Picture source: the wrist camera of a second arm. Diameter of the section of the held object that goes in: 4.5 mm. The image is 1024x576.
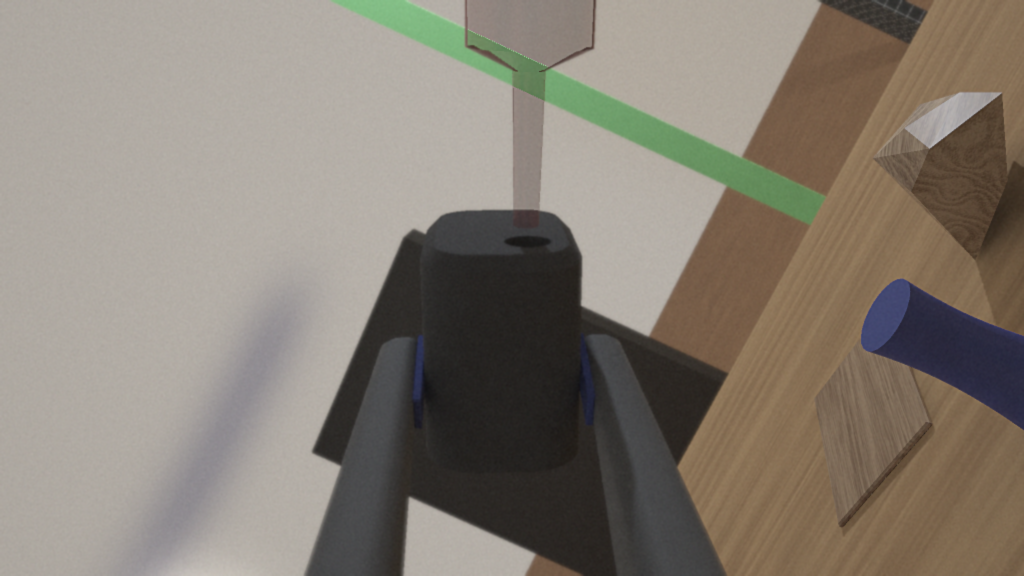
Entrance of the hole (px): (527, 241)
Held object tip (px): (526, 225)
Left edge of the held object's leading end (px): (513, 225)
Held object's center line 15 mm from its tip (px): (528, 118)
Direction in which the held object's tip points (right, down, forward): [-0.01, 0.95, 0.32]
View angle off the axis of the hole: 76°
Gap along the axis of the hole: 1.6 mm
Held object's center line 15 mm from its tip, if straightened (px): (526, 118)
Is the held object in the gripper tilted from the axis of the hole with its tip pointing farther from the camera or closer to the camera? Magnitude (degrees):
2° farther
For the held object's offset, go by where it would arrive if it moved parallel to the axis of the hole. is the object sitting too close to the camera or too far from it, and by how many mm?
too far from the camera, 2.9 mm
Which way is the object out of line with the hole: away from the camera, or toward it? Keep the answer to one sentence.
It is out of line away from the camera.
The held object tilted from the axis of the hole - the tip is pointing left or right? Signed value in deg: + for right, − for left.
-1
